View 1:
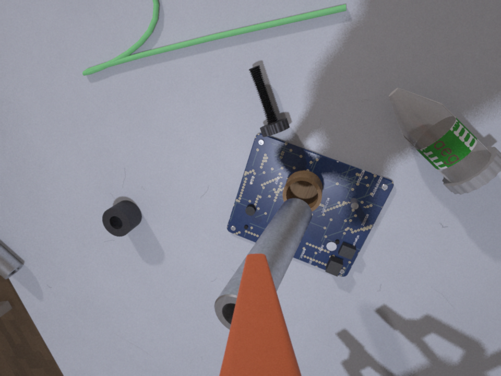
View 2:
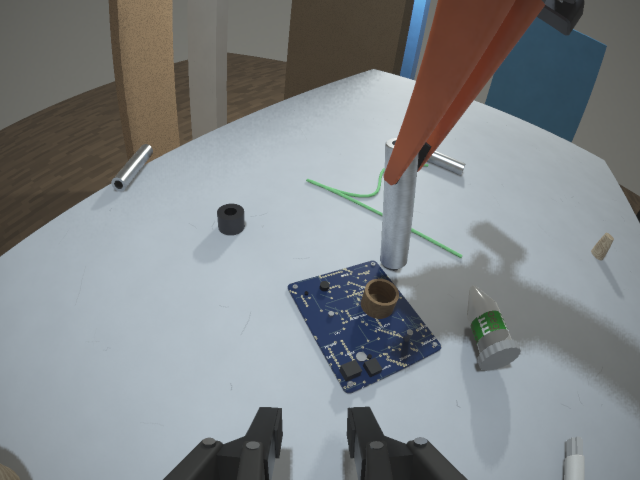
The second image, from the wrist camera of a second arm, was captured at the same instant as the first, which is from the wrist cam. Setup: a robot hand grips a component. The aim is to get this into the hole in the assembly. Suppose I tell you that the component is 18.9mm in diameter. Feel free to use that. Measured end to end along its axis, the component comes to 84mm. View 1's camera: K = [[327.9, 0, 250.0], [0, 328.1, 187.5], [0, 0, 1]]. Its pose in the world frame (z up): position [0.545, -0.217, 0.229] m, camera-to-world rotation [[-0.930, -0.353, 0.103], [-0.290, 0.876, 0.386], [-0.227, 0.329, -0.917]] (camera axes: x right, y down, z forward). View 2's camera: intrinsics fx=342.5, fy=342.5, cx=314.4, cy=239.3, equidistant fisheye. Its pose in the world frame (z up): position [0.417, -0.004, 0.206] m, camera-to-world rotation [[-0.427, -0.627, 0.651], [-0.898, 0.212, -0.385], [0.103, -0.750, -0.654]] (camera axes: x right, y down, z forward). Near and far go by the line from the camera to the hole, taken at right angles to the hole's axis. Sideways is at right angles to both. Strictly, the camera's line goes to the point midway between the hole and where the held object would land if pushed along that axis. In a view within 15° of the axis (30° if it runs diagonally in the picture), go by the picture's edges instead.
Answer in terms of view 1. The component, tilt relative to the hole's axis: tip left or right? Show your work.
Tip at (296, 212)
30 mm back along its center line: (280, 239)
If it were straight, that would be at (290, 236)
The difference has a component of 8.8 px left
At about 2.0 px/mm, that's 8.8 / 2.0 = 4.4 mm
Its back end leans asin(4.4 / 30) = 8° that way, so its tip points right
Final answer: Right

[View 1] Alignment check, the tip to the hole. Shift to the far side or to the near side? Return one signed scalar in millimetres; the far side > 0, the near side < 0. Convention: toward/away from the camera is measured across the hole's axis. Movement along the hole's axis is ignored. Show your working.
View 1: tip at (296, 212), hole at (301, 195)
View 2: tip at (393, 259), hole at (382, 291)
Let g be the gap along the axis, d the offset away from view 1's camera, and s the offset to the right in view 1
s ≈ -1.0 mm
In view 1 it looks 10.4 mm out along the axis: 0.36 g + 0.93 d + 0.01 s = 10.4
In view 2 it looks 23.2 mm out along the axis: 0.69 g - 0.6 d - 0.4 s = 23.2
Solving: g = 32.0 mm, d = -1.2 mm
Final answer: +1.2

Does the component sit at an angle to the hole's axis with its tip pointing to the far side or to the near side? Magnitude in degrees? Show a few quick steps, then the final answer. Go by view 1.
Tip at (296, 212)
30 mm back along its center line: (280, 239)
If it were straight, that would be at (290, 236)
The difference has a component of 5.8 px to the far side
At about 1.75 px/mm, that's 5.8 / 1.75 = 3.3 mm
Its back end leans asin(3.3 / 30) = 6° that way, so its tip points to the near side
Final answer: 6° to the near side

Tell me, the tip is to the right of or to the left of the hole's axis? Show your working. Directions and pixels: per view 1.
Tip at (296, 212), hole at (301, 195)
Gap along the axis ≈ 32.1 mm
Pushed straight in, it lands at (300, 193)
Its miss has a component of 1.5 px left
Scale that way ≈ 1.5 px/mm
Offset = 1.5 / 1.5 = 1.0 mm
Final answer: Left
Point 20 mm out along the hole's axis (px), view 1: (299, 207)
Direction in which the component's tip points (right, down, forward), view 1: [0.38, -0.39, 0.84]
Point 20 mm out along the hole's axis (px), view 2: (389, 273)
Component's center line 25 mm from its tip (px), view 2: (396, 230)
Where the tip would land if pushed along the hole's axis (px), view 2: (382, 290)

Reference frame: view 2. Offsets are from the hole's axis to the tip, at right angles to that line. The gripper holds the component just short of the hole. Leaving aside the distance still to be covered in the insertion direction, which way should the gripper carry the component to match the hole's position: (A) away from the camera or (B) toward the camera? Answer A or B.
B

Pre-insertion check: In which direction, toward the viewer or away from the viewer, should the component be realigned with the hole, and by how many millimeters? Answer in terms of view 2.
Toward the viewer, 1.6 mm
